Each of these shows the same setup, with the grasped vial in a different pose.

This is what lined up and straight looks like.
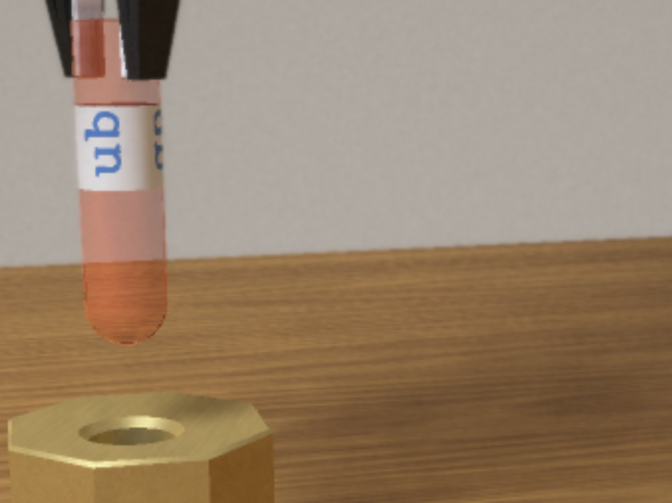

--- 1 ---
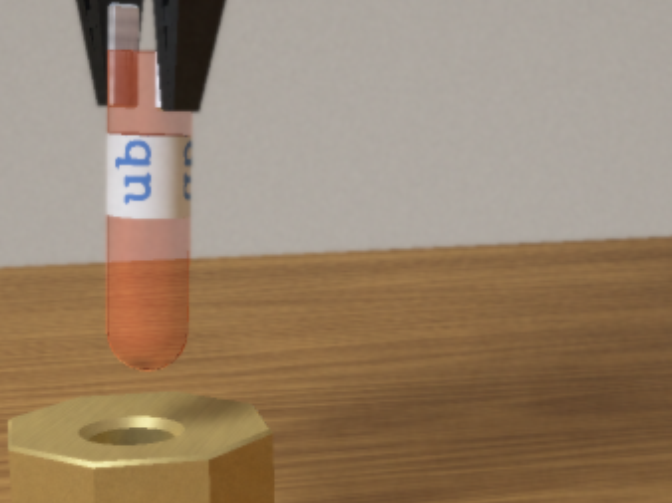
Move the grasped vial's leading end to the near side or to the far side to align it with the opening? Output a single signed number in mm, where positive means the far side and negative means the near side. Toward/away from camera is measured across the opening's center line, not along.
-0.9
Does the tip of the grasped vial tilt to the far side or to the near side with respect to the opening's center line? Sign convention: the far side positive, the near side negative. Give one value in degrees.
-2
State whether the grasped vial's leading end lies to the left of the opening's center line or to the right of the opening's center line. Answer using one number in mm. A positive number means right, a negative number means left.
3.2
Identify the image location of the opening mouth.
[131, 430]
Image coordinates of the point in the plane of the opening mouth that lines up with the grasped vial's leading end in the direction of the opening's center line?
[149, 428]
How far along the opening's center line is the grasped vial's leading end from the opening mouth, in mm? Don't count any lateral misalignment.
10.9 mm

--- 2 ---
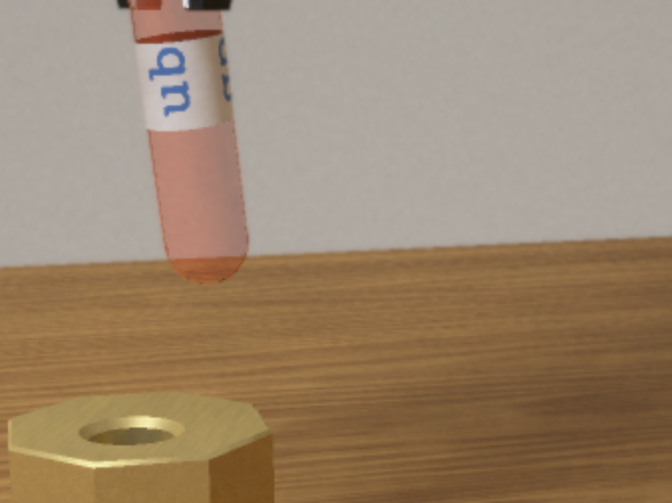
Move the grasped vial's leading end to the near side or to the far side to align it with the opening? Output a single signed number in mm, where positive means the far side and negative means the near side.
4.3
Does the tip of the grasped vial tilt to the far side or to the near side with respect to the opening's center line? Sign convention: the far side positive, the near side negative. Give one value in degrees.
6
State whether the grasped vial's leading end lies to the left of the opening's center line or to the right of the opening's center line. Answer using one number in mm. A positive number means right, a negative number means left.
14.9
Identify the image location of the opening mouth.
[131, 430]
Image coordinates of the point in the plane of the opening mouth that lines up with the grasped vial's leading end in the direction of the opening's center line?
[215, 434]
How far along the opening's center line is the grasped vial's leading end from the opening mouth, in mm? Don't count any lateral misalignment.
27.4 mm

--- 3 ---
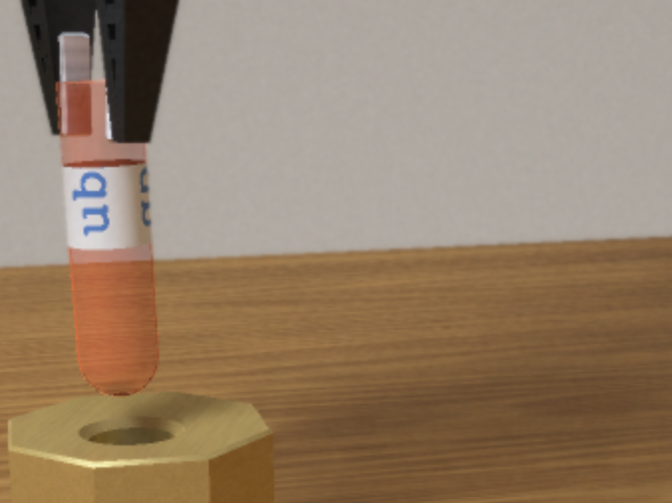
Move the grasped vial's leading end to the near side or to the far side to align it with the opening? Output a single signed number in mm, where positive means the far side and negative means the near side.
-2.6
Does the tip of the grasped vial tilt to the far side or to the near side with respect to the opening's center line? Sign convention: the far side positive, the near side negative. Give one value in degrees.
0
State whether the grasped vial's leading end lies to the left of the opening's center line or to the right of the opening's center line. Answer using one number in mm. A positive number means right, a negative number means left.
-1.6
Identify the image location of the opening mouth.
[131, 430]
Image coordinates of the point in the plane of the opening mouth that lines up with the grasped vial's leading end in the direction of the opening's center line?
[122, 427]
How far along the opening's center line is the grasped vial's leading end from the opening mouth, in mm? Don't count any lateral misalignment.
6.0 mm

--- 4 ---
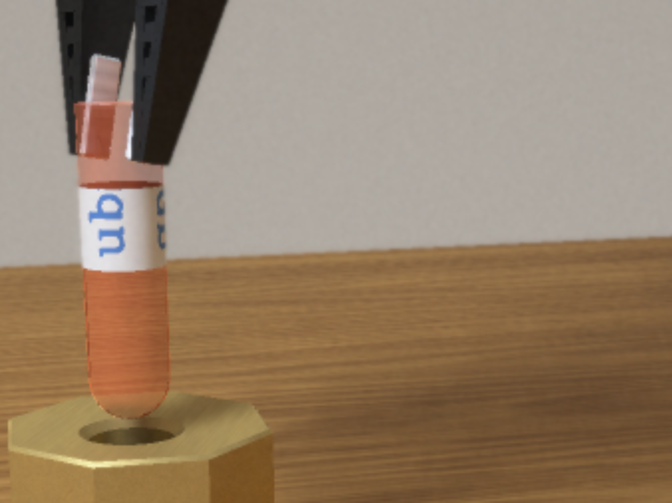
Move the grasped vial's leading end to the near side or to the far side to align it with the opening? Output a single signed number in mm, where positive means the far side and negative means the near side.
0.0
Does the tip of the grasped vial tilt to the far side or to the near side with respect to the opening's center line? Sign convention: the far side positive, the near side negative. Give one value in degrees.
0
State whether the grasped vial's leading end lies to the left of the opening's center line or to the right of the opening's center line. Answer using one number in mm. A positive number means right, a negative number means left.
0.0
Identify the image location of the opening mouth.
[131, 430]
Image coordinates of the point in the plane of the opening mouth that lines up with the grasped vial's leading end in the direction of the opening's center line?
[131, 430]
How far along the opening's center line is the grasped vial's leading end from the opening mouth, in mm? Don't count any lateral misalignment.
2.5 mm

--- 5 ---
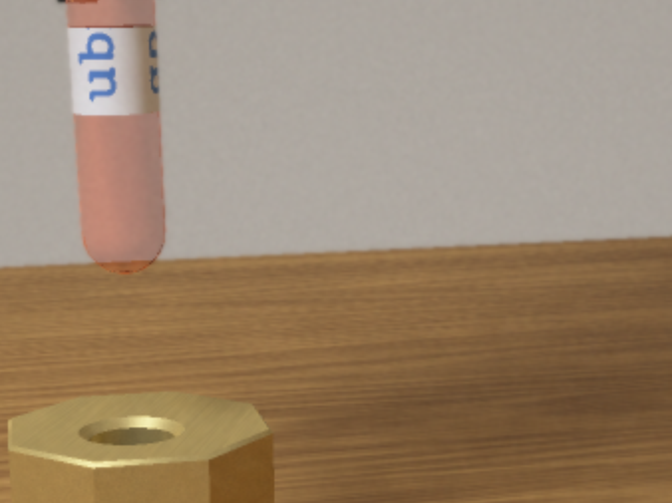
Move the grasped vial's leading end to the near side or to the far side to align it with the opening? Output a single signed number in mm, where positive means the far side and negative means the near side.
0.2
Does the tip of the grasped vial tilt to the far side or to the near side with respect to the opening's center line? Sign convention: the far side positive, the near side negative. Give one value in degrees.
2
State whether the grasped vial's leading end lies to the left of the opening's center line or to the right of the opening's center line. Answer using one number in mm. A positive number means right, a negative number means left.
0.2
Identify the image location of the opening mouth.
[131, 430]
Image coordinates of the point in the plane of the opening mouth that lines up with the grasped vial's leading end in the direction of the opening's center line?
[132, 430]
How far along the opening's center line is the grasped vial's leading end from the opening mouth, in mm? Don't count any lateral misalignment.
28.6 mm

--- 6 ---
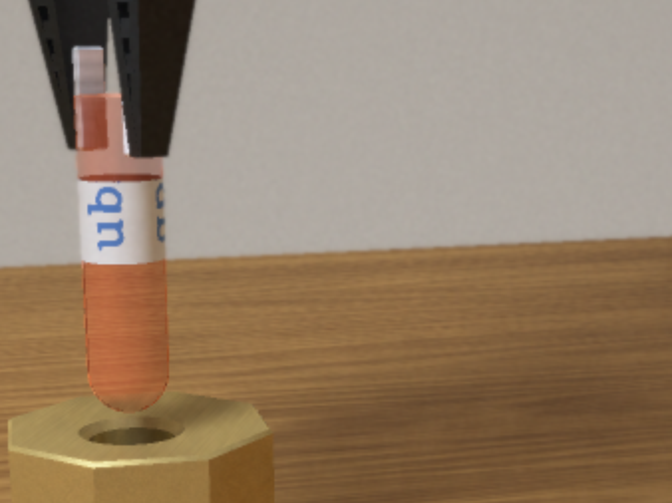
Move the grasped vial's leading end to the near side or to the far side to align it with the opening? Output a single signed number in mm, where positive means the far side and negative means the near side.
0.3
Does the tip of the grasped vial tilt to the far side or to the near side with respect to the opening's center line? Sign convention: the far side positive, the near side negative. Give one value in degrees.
0
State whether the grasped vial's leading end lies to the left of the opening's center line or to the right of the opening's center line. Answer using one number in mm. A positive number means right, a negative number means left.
-0.1
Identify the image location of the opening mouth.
[131, 430]
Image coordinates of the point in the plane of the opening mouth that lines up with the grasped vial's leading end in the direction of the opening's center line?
[131, 430]
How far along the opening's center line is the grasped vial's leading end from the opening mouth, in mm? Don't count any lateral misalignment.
3.8 mm

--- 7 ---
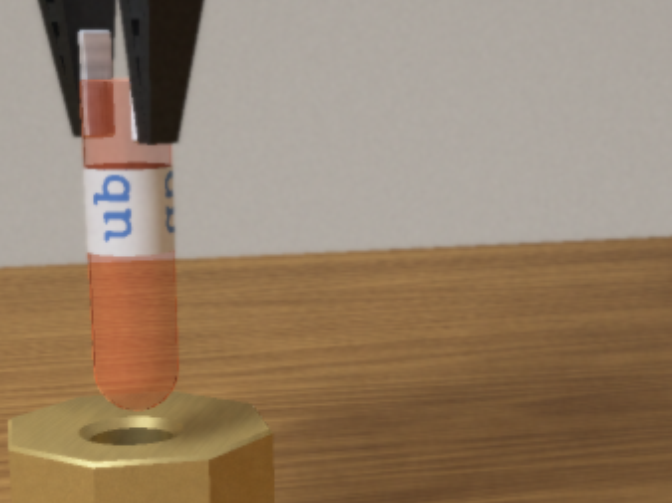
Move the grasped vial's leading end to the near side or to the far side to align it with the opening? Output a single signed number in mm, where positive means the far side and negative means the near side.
9.8
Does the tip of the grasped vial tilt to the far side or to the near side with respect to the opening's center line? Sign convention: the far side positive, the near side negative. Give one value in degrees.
0
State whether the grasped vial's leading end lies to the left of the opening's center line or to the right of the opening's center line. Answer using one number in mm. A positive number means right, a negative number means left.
1.2
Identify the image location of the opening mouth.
[131, 430]
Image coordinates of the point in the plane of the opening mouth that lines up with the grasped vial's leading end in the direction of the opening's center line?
[139, 445]
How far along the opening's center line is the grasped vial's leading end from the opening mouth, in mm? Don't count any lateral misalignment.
6.5 mm
